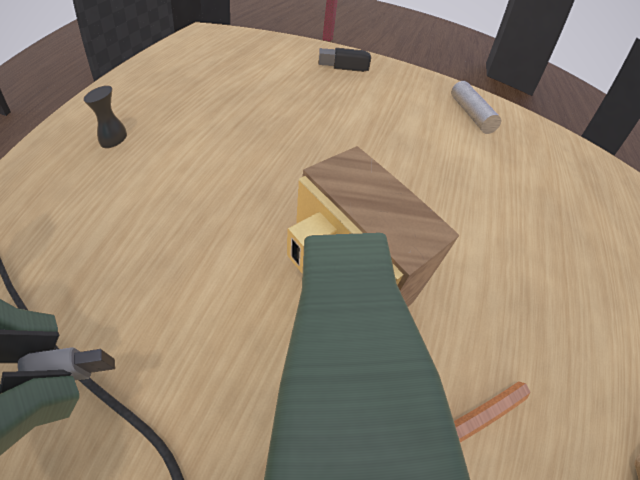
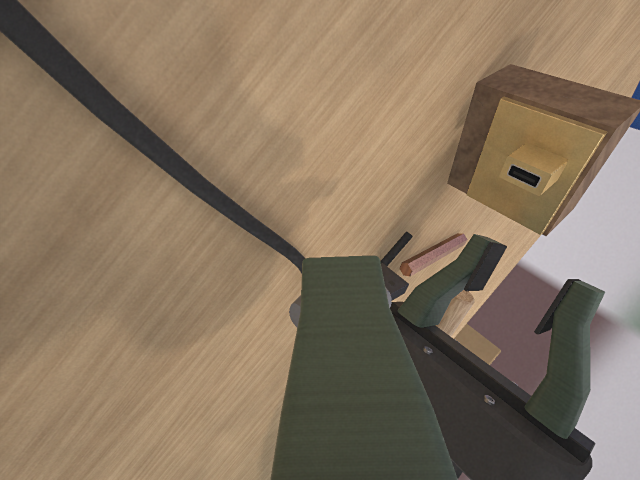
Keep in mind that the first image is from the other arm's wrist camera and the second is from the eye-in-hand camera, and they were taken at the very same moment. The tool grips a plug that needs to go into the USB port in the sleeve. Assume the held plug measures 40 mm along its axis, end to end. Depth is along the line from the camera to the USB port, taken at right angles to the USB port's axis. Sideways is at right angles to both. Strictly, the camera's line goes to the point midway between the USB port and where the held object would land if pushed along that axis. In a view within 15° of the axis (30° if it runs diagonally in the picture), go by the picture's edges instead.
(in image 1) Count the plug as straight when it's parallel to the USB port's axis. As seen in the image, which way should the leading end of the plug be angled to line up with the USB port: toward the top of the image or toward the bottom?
top

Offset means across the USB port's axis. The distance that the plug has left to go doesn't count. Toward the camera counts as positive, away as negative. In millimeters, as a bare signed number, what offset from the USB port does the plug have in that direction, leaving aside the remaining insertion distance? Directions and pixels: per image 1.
-1.0

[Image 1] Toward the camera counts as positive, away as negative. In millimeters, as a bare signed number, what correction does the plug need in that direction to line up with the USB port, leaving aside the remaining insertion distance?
1.0

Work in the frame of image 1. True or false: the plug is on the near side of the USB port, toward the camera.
False

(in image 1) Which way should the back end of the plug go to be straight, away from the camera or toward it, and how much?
Toward the camera, 9.6 degrees.
